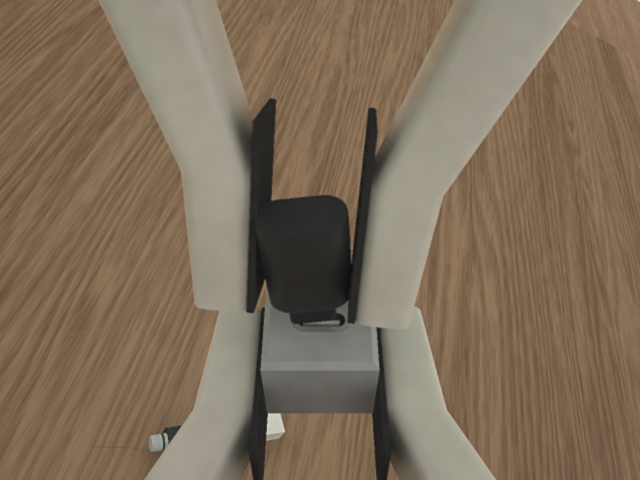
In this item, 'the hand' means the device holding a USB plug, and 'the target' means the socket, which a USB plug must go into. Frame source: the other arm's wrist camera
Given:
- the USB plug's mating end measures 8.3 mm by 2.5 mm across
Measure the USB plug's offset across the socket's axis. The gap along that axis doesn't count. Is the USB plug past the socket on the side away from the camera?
No
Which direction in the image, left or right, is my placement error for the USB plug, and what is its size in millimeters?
Left, 1.4 mm
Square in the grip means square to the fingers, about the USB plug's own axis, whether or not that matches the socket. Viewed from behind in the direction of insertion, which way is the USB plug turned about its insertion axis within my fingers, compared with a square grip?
Anticlockwise
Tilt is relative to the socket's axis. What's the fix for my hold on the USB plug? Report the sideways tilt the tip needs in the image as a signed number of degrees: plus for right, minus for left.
-3°
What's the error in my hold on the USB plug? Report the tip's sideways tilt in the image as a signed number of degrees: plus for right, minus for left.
3°
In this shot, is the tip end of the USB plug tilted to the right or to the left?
It's tilted to the right.
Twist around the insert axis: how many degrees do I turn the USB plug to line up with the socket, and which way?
5°, clockwise
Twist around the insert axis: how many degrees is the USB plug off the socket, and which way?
5°, counterclockwise
